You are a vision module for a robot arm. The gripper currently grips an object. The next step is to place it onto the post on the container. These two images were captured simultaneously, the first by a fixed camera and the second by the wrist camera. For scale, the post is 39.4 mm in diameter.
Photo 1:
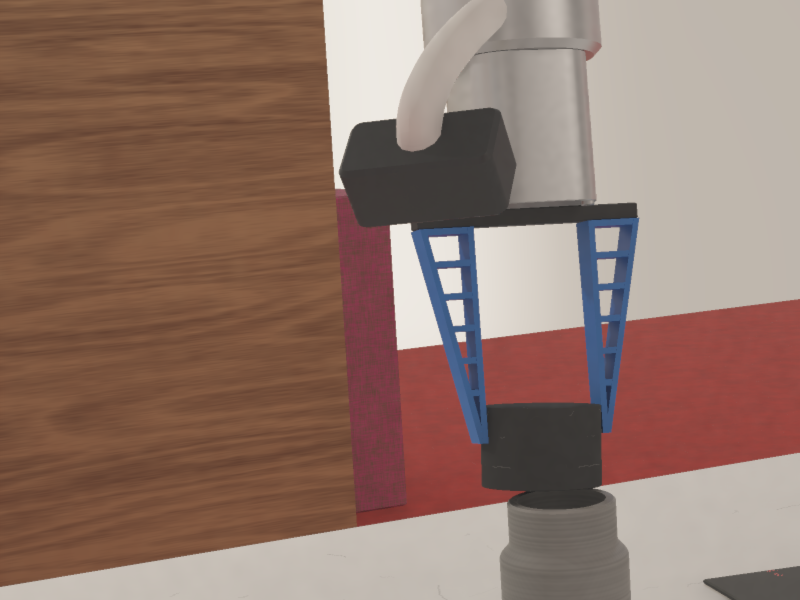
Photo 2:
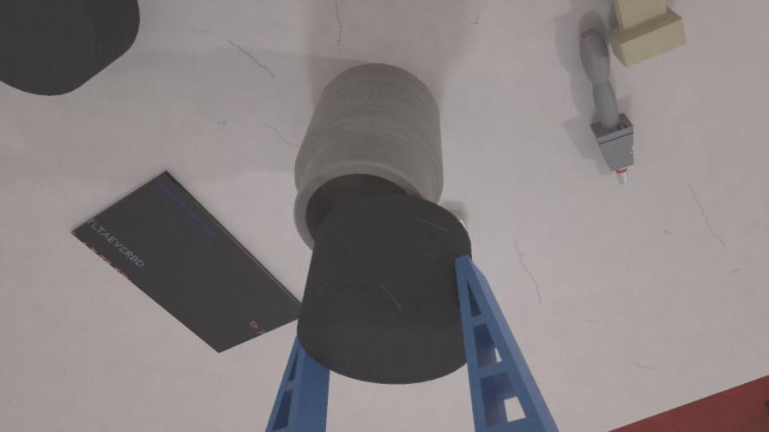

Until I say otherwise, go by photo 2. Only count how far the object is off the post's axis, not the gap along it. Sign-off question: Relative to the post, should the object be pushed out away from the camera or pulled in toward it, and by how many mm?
In toward the camera, 6 mm
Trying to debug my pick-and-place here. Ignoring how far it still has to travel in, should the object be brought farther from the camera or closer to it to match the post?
Closer
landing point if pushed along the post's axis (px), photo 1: (542, 493)
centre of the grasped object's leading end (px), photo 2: (392, 250)
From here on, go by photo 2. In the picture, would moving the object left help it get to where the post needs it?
Yes
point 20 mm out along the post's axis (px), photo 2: (354, 270)
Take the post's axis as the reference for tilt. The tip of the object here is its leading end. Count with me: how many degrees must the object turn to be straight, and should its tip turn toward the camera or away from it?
8 degrees, away from the camera.
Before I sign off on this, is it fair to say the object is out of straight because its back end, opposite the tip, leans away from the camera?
Yes
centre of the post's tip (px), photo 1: (561, 498)
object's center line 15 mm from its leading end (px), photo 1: (541, 444)
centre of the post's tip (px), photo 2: (362, 222)
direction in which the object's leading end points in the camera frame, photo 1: [0.02, 1.00, -0.01]
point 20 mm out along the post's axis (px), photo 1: (558, 444)
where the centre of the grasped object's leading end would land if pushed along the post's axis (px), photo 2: (393, 243)
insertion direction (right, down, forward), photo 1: [0.06, 0.99, 0.12]
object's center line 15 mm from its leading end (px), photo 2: (389, 292)
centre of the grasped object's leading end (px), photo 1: (541, 485)
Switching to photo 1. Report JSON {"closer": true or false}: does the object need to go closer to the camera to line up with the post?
{"closer": true}
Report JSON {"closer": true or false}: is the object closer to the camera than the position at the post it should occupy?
{"closer": false}
